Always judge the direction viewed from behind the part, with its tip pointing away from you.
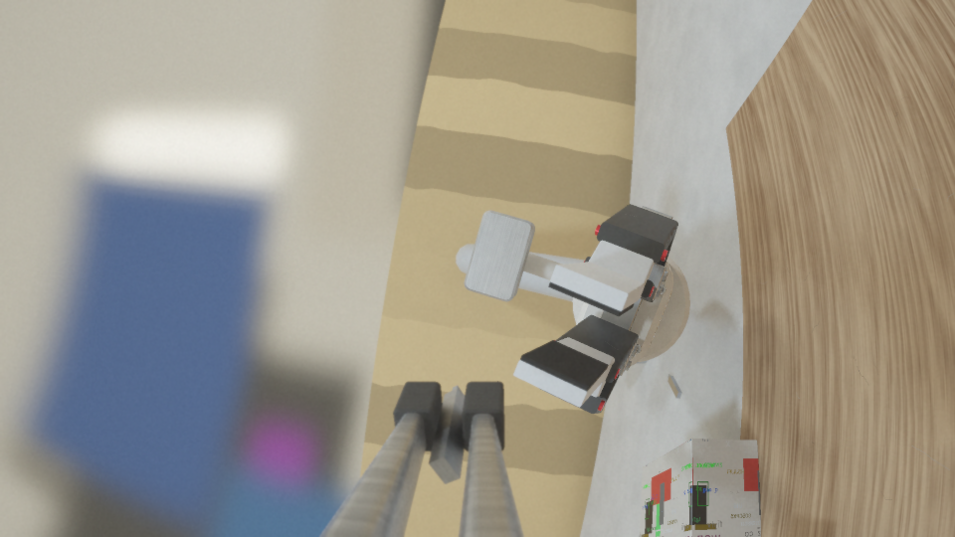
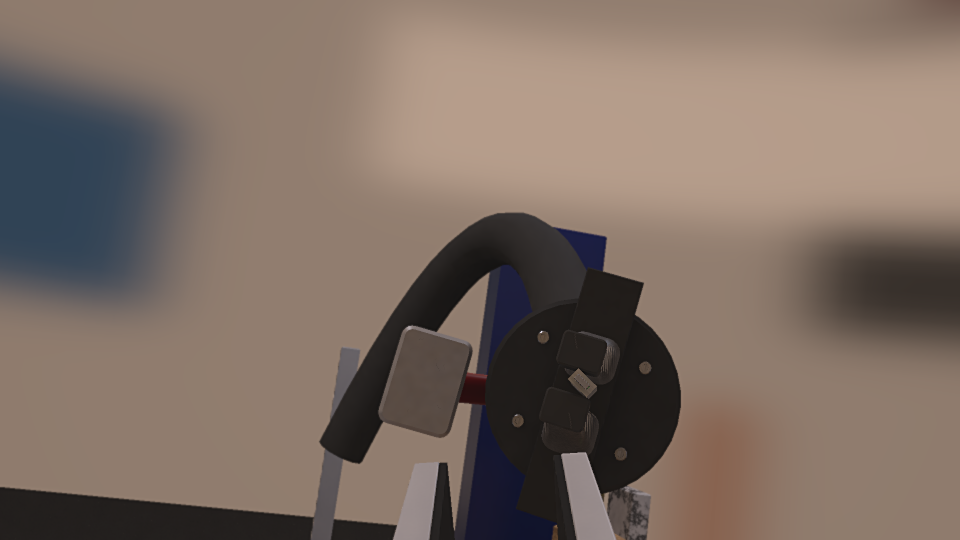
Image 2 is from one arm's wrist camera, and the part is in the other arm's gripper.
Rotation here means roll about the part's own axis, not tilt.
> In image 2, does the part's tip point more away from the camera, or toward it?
toward

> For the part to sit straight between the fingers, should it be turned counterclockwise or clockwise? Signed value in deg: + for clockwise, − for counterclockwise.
28

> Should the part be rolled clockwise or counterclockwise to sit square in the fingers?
clockwise
